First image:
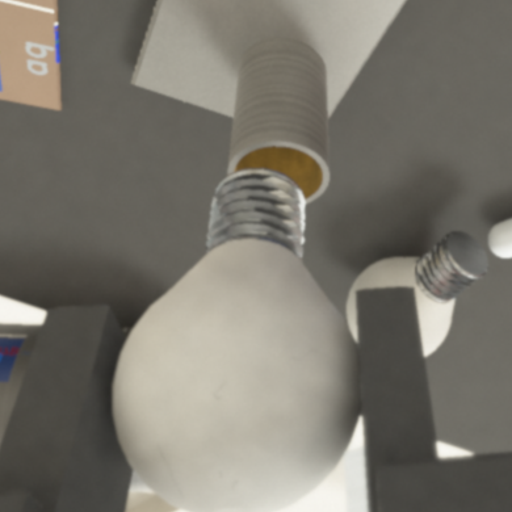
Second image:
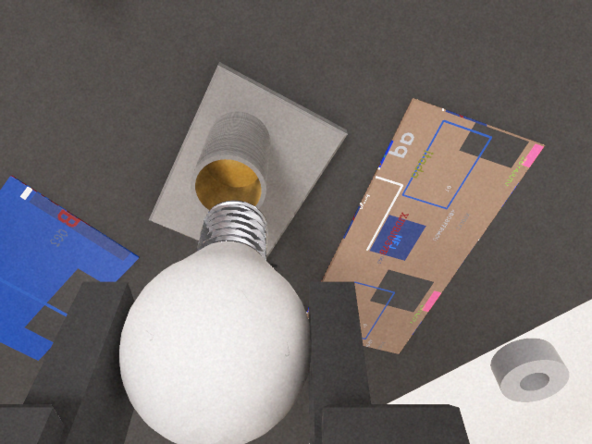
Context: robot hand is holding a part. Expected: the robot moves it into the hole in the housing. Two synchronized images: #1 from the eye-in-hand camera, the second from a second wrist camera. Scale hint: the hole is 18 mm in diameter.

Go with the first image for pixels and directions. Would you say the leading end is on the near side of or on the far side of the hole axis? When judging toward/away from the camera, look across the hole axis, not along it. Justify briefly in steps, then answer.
The first image: leading end at (259,197), hole at (279,176)
The second image: leading end at (236,225), hole at (228,189)
Let g be the gap along the axis, d the offset away from the first image's camera, and s the offset to the right in the first image
s ≈ -3.5 mm
In the first image it looks 4.0 mm out along the axis: 0.75 g + 0.66 d + 0.01 s = 4.0
In the second image it looks 8.7 mm out along the axis: 0.51 g - 0.86 d + 0.1 s = 8.7
Solving: g = 9.6 mm, d = -4.8 mm
Final answer: Near side
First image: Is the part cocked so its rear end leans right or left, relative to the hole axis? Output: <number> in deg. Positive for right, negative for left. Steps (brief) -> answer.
Leading end at (259,197)
50 mm back along its center line: (236,468)
If it were straight, that would be at (242,473)
The difference has a component of 6.6 px left
At about 7.42 px/mm, that's 6.6 / 7.42 = 0.9 mm
Its rear end leans asin(0.9 / 50) = 1° that way, so its leading end points right
Final answer: -1
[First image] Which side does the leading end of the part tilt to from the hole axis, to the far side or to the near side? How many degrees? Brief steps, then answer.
Leading end at (259,197)
50 mm back along its center line: (236,468)
If it were straight, that would be at (242,473)
The difference has a component of 5.5 px to the near side
At about 2.18 px/mm, that's 5.5 / 2.18 = 2.5 mm
Its rear end leans asin(2.5 / 50) = 3° that way, so its leading end points to the far side
Final answer: Far side, 3°
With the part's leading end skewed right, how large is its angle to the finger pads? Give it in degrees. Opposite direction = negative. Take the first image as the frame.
+1
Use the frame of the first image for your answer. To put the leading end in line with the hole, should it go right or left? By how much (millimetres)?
Right, 3.5 mm
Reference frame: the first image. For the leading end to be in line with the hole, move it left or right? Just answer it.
Right
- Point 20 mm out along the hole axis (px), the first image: (275,258)
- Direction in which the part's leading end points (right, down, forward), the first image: [-0.06, -0.76, 0.65]
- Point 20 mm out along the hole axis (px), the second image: (218,231)
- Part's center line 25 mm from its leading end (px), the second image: (226,295)
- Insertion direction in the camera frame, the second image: [-0.01, -0.55, 0.84]
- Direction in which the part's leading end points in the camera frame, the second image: [-0.02, -0.59, 0.81]
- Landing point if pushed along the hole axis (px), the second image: (239,205)
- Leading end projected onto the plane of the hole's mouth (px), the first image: (262,159)
